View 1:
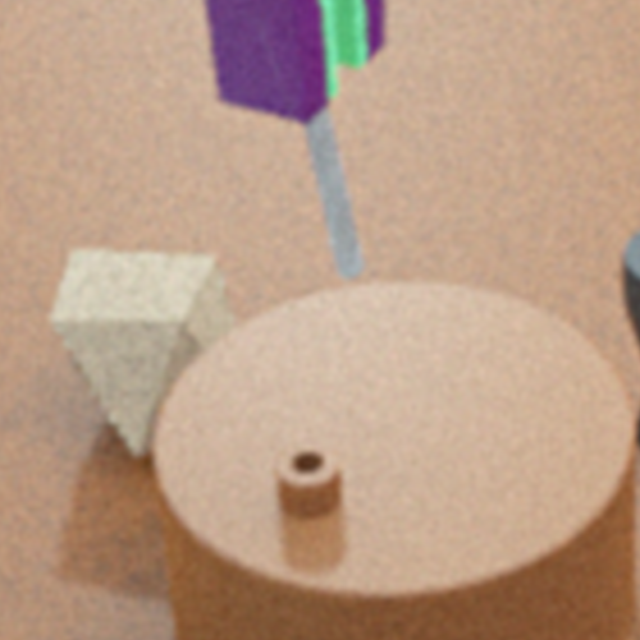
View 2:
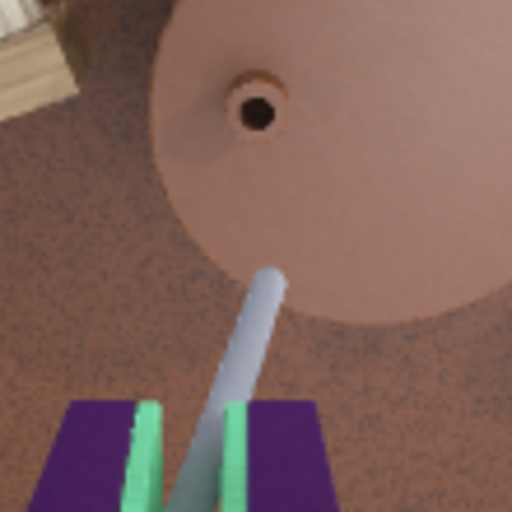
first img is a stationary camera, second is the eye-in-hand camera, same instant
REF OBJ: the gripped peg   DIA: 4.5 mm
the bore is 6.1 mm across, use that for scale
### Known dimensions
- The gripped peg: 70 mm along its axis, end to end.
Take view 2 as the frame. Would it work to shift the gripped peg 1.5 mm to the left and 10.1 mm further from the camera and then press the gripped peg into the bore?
No. That move goes the wrong way. Swing the gripped peg's rear end 9° to the right and 2° further from the camera, pivoting on its tip. Shift the gripped peg 1.5 mm to the left and 10.1 mm nearer to the camera. Then slide it straight in.
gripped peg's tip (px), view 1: (351, 270)
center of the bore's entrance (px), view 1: (307, 462)
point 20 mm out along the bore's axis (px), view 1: (299, 368)
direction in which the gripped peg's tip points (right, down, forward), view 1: [0.13, 0.75, 0.64]
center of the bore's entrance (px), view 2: (256, 114)
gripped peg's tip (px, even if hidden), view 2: (270, 280)
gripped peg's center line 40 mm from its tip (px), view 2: (213, 443)
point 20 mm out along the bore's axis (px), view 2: (257, 155)
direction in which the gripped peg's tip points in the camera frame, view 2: [0.16, -0.36, 0.92]
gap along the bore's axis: 42.0 mm
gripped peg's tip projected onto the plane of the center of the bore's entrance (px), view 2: (266, 168)
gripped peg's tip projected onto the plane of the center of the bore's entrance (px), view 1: (364, 472)
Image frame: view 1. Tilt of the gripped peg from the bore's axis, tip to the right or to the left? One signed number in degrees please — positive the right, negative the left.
7
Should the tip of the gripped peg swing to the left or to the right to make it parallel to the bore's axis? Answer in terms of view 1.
left
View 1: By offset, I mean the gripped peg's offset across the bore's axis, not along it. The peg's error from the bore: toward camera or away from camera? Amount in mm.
Toward camera, 3.8 mm.
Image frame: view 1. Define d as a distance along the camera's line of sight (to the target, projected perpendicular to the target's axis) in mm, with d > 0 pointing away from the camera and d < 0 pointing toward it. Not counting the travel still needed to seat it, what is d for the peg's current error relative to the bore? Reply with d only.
-3.8
